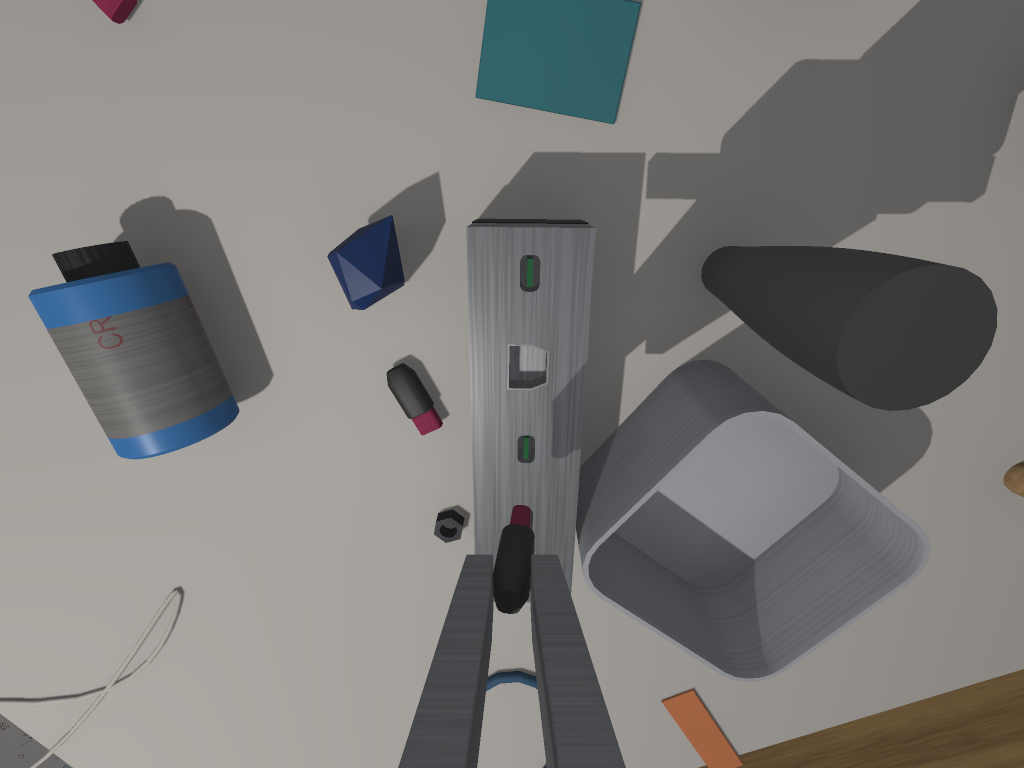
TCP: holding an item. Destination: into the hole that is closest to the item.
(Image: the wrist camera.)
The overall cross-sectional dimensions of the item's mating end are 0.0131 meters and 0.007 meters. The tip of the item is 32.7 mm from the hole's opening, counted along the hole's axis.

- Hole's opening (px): (526, 449)
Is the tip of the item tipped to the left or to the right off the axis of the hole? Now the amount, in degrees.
6° right
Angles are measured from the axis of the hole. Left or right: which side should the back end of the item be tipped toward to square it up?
Right
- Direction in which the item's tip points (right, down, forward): [0.12, -0.40, 0.91]
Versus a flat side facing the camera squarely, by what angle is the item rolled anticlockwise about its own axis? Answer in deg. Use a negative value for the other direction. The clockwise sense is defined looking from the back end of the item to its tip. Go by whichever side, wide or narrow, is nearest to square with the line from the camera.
7
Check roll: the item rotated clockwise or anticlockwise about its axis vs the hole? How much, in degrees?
1° anticlockwise
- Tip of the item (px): (521, 518)
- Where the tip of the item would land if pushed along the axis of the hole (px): (521, 472)
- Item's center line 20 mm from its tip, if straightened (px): (521, 555)
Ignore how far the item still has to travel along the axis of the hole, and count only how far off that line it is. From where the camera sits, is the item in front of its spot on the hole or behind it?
behind
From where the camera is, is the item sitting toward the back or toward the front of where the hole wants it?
back
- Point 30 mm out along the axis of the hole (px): (526, 488)
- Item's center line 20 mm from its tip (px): (515, 557)
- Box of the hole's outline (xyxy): [517, 435, 535, 463]
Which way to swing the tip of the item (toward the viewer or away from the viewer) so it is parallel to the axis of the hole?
Away
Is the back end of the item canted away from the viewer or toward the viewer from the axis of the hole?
Away
